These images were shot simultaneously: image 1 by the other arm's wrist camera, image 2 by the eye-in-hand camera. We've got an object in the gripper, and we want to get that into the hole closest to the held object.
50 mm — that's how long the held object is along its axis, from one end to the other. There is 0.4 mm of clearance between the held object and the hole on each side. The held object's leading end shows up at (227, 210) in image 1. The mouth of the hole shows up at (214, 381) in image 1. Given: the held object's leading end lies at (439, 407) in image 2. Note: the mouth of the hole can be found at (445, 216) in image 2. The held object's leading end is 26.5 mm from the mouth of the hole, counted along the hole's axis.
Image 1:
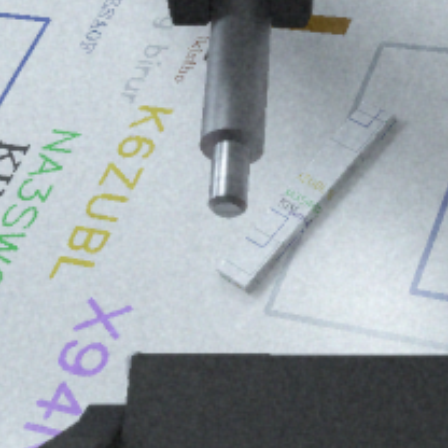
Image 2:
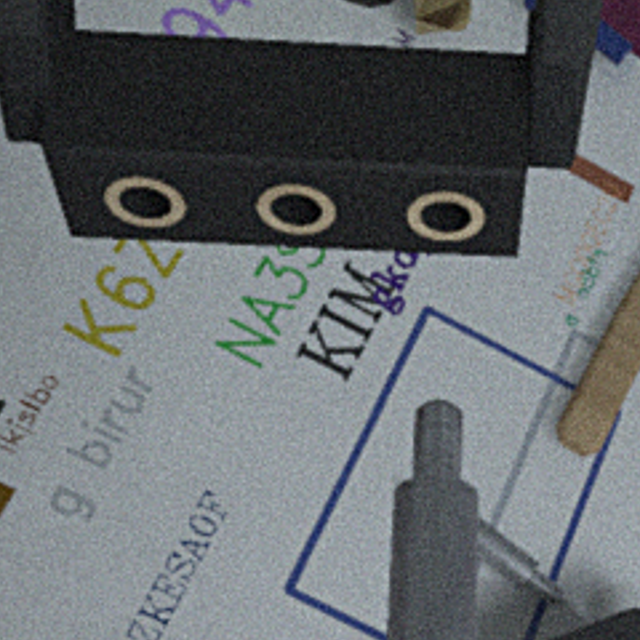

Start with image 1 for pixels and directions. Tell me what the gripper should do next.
It's lined up and straight, so guide it straight in.
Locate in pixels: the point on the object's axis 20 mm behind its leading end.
(235, 99)
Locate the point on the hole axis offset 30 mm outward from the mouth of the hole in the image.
(228, 190)
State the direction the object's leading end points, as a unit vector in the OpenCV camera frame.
[0.02, 0.86, -0.51]
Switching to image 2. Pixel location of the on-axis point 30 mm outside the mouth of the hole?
(438, 435)
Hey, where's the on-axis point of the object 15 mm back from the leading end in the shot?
(434, 527)
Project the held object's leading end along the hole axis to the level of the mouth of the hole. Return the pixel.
(445, 216)
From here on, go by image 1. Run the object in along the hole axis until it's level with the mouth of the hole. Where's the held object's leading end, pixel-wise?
(214, 381)
